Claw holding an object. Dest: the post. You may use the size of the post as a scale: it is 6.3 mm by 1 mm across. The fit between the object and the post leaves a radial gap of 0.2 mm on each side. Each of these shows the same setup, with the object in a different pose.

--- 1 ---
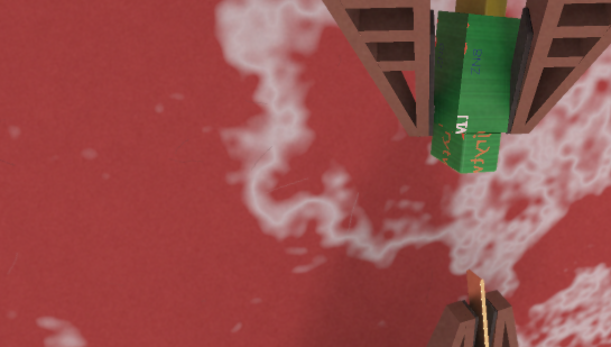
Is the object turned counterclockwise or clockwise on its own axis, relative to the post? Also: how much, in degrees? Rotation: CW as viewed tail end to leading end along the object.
Clockwise, 1.1°
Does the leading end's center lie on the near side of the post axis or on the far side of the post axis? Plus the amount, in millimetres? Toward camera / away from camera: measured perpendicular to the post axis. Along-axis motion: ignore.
Far side, 1.7 mm
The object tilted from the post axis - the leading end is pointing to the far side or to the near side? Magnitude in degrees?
Near side, 1.8°
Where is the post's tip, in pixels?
[474, 274]
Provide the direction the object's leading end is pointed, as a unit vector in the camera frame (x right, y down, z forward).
[-0.09, 0.96, 0.25]
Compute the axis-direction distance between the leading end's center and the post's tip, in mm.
27.4 mm

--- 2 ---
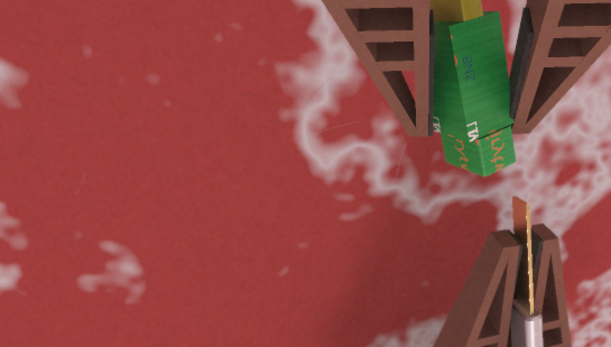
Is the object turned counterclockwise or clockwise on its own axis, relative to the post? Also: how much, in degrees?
Counterclockwise, 11.7°
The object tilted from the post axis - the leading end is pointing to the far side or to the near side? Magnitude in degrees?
Far side, 6.3°
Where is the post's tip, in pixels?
[520, 199]
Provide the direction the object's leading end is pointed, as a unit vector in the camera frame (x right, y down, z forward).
[0.19, 0.92, 0.34]
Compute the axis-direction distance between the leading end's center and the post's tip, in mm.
9.5 mm

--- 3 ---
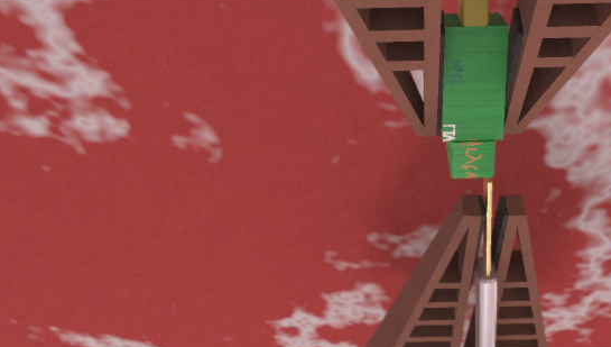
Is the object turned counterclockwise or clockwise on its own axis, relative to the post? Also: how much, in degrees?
Clockwise, 0.9°
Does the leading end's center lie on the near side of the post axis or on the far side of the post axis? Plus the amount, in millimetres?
Far side, 1.0 mm
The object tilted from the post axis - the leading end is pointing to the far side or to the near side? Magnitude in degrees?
Near side, 4.7°
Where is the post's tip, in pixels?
[487, 174]
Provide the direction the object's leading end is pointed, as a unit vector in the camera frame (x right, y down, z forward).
[0.02, 0.91, 0.42]
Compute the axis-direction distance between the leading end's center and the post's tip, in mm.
2.5 mm

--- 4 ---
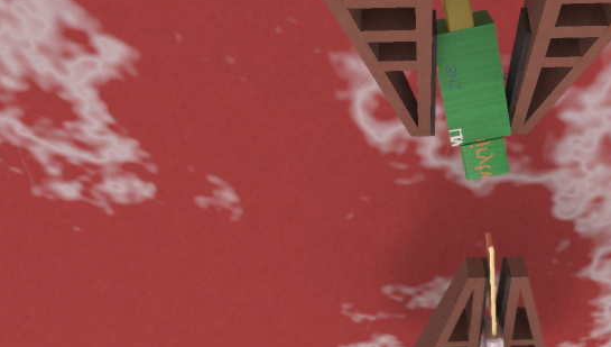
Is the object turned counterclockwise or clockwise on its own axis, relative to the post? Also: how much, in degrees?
0.0°
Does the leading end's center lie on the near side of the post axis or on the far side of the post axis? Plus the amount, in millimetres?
Far side, 1.2 mm
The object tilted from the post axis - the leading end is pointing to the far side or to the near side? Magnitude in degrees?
Far side, 1.1°
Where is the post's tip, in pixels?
[489, 239]
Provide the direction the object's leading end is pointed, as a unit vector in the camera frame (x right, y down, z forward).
[0.20, 0.88, 0.42]
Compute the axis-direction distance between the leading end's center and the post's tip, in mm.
20.5 mm

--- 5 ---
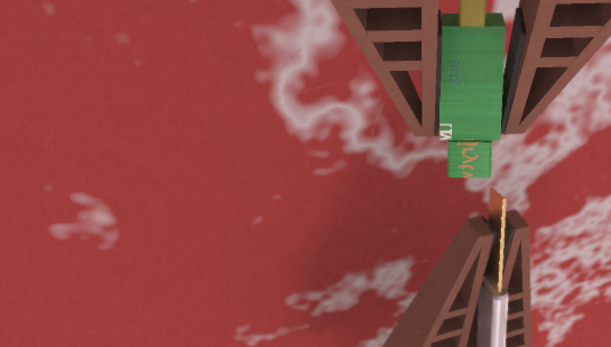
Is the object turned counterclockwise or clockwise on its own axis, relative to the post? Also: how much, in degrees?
Clockwise, 28.4°
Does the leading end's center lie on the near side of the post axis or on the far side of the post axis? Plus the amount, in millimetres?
Near side, 3.9 mm
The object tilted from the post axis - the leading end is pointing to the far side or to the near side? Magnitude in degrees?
0.0°
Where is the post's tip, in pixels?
[497, 193]
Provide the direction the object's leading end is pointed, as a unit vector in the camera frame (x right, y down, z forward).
[0.02, 0.91, 0.42]
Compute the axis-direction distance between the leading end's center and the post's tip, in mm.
9.8 mm
